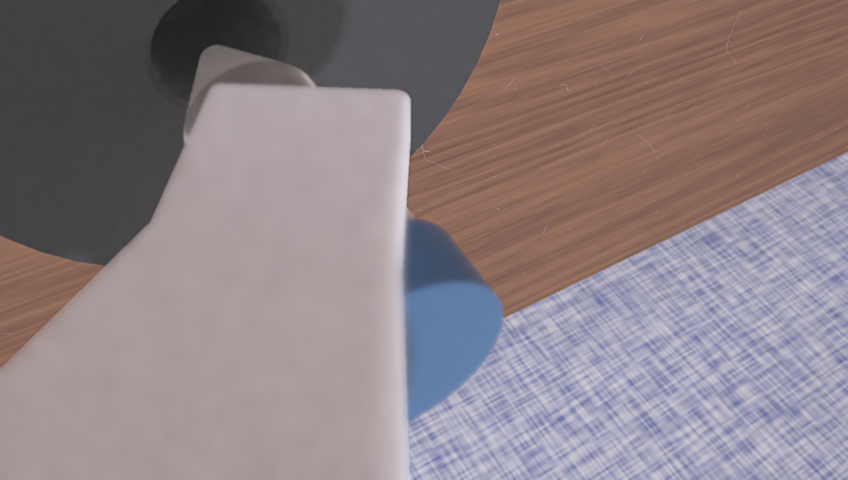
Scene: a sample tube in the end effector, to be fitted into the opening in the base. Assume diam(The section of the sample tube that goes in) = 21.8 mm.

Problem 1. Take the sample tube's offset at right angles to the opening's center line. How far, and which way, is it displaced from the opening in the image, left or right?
1 mm left
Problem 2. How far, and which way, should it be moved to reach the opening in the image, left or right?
1 mm right
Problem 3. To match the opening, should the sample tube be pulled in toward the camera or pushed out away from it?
Pulled in
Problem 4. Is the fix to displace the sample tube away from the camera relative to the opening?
No
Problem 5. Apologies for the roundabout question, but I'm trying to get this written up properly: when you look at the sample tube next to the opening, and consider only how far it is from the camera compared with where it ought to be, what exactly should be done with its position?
Move it closer to the camera
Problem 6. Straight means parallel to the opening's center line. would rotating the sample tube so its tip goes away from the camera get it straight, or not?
no
